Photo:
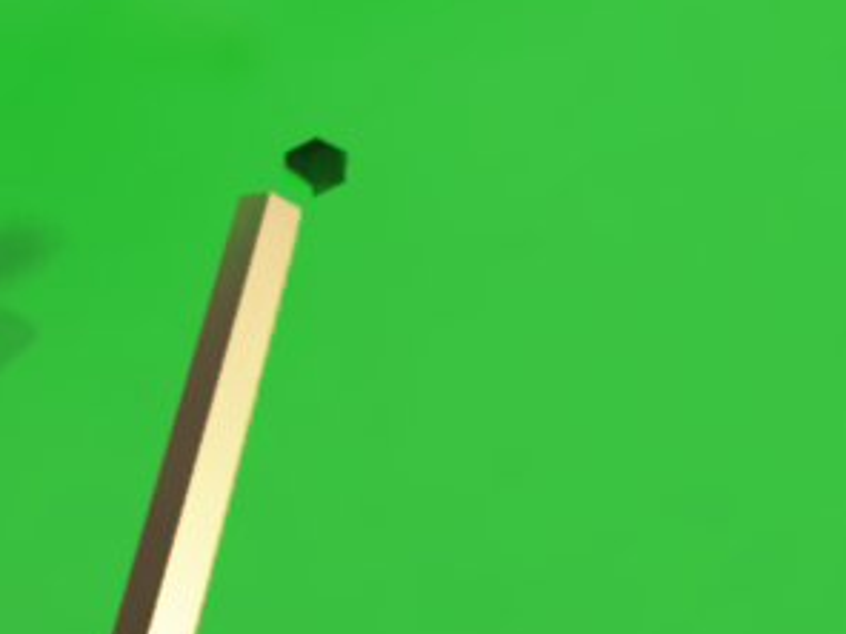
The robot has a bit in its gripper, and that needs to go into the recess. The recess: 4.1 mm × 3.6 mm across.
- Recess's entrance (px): [315, 167]
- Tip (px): [270, 209]
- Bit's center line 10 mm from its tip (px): [221, 387]
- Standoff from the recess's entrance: 8.4 mm
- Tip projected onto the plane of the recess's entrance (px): [254, 122]
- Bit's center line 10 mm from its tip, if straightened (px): [293, 340]
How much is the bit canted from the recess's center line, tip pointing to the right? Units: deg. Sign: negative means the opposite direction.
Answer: 22
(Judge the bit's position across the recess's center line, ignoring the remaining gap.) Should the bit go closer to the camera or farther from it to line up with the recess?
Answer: Farther
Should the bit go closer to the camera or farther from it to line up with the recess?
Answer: Farther
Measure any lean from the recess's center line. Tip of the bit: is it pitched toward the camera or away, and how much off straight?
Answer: Toward, 18°
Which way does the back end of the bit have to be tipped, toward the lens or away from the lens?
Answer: Toward the lens
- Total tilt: 28 degrees
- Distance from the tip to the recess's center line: 4.7 mm
